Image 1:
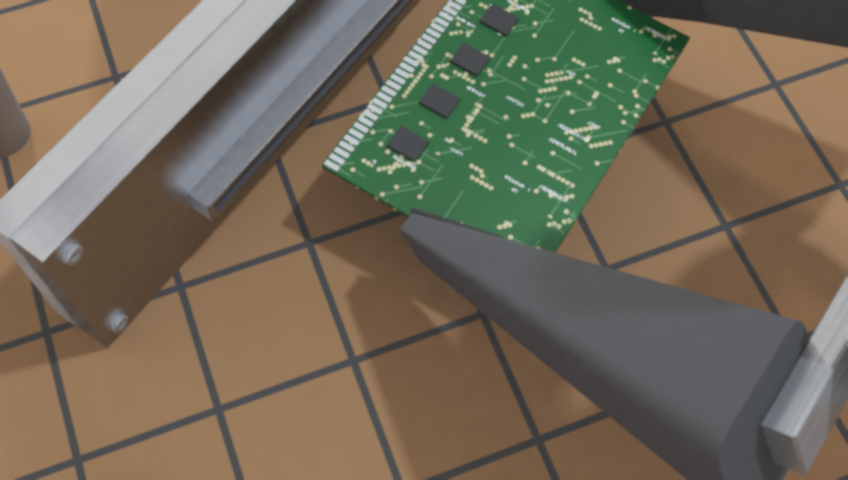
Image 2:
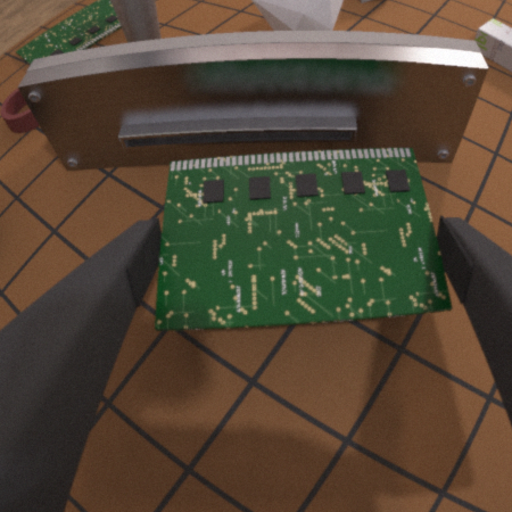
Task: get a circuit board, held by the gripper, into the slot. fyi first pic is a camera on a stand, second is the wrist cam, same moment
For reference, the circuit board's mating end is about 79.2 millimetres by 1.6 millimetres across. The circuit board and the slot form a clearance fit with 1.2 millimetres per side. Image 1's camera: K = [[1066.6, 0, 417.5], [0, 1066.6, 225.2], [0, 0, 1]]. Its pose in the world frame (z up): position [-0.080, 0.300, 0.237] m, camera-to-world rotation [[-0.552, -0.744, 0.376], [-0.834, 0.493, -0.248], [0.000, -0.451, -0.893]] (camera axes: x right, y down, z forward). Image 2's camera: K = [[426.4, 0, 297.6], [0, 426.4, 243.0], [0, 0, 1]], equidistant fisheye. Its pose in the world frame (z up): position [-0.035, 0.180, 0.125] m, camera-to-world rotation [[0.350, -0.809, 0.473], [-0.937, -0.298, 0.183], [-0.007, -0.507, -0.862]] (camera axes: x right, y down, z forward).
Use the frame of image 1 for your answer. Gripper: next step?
Tilt the circuit board's tail end 2 degrees down in the image and 4 degrees towards the camera, pivoting on its leading end. Move the circuit board 19.8 mm down in the image and 6.1 mm towards the camera. Then guide it straight in.
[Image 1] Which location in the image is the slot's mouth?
(324,88)
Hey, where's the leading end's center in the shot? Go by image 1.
(413,46)
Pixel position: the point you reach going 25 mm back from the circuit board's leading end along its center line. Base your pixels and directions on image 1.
(501,94)
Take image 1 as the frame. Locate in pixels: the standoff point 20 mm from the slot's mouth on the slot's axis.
(391,129)
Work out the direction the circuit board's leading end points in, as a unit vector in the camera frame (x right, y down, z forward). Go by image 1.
[-0.85, -0.49, 0.20]
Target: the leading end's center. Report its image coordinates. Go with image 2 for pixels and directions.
(292,153)
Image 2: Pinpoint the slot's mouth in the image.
(233,137)
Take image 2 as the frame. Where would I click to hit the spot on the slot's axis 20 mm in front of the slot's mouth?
(228,182)
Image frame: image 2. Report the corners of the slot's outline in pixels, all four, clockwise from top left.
(123,139), (351,132), (350,140), (126,147)
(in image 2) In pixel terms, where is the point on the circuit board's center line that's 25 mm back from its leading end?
(297,219)
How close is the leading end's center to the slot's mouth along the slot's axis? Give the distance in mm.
11.9 mm
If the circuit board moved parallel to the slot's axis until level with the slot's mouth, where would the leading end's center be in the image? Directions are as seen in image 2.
(292,127)
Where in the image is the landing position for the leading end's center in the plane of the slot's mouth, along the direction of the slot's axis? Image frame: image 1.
(374,23)
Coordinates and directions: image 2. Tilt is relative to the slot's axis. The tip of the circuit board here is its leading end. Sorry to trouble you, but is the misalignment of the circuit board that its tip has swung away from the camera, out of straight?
No
